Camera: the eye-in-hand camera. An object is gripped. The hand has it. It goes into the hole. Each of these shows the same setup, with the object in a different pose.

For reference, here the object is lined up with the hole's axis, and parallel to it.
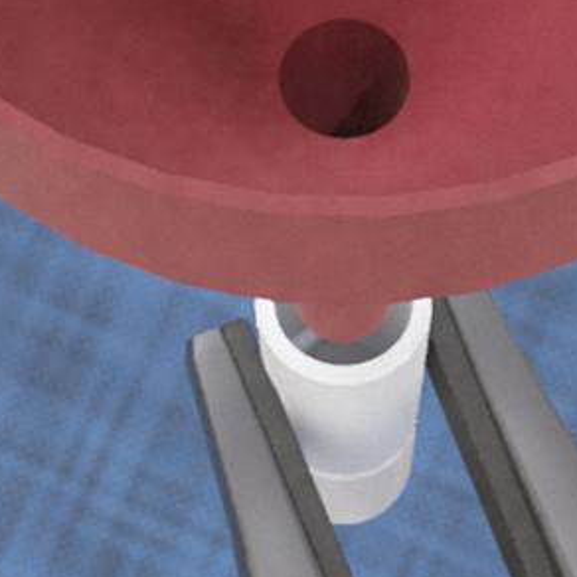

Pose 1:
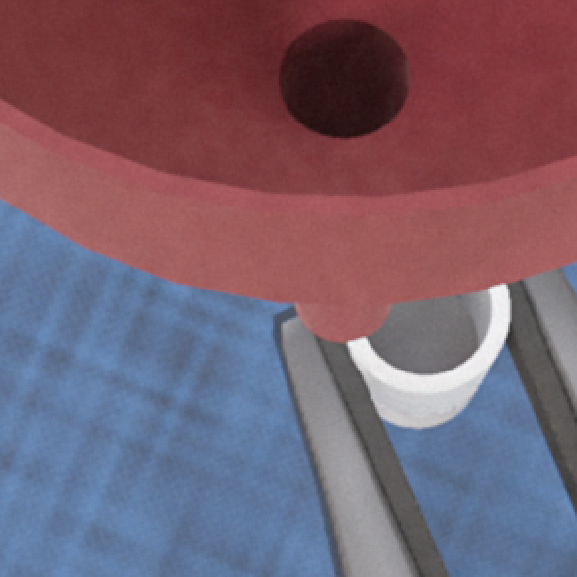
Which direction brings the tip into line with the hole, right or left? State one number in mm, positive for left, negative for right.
-6.5

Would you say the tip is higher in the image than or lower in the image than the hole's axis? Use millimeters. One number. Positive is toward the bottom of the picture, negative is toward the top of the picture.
0.0
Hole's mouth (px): (425, 309)

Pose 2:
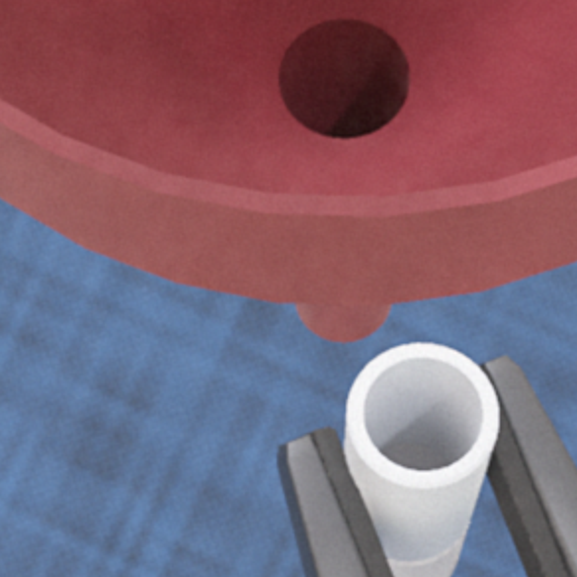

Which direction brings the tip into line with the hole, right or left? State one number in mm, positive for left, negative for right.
-7.7
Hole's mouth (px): (423, 413)

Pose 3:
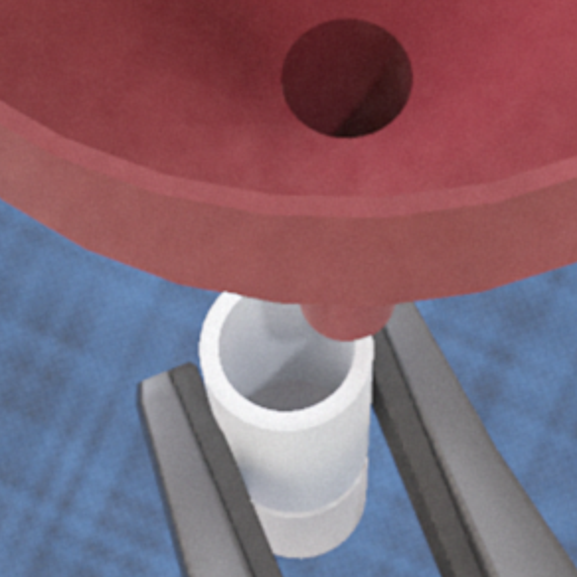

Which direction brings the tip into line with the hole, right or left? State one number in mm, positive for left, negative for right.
4.9

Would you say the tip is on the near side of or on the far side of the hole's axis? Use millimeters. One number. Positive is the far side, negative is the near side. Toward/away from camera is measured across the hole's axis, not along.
2.4
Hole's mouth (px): (286, 346)

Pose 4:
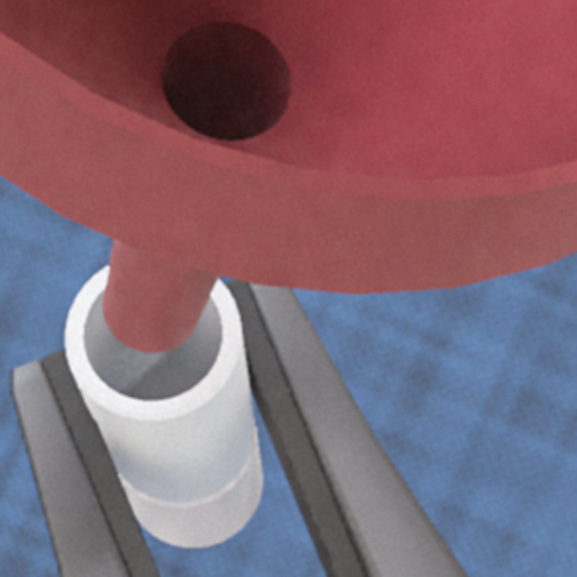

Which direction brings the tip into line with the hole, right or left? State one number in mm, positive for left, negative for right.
0.4

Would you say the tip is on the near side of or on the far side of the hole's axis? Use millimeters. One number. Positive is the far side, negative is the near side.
1.4
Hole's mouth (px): (152, 334)

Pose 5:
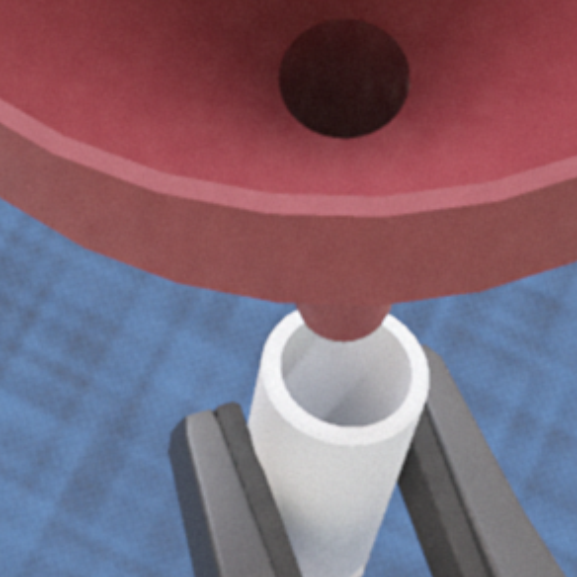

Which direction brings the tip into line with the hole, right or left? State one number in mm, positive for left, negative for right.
-1.8

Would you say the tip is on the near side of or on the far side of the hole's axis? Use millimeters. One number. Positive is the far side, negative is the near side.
0.3
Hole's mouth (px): (346, 369)

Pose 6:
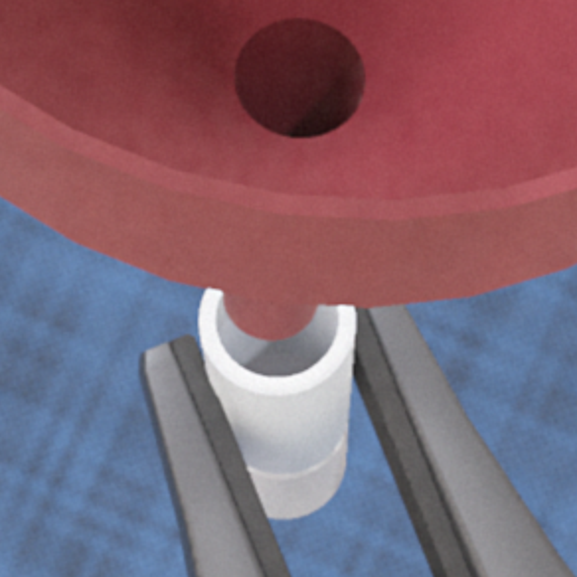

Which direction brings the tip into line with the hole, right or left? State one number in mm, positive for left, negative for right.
-0.4

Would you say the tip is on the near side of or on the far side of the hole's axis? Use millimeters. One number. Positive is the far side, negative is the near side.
-5.1
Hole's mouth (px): (277, 318)

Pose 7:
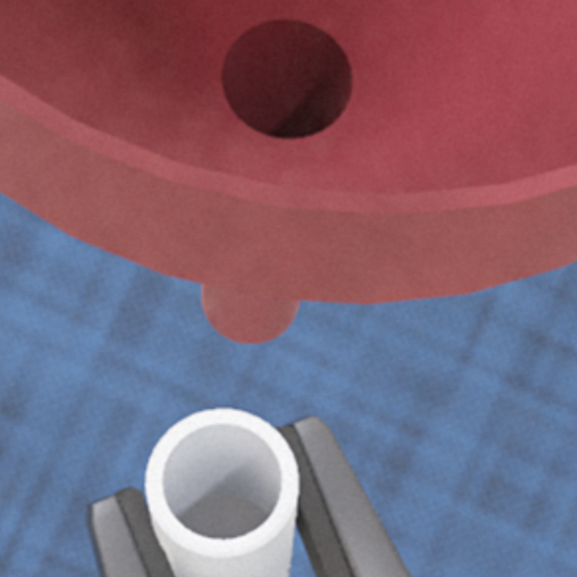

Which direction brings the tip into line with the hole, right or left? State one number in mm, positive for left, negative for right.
2.6

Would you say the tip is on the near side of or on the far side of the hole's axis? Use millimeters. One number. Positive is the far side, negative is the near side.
6.8
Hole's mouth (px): (222, 481)
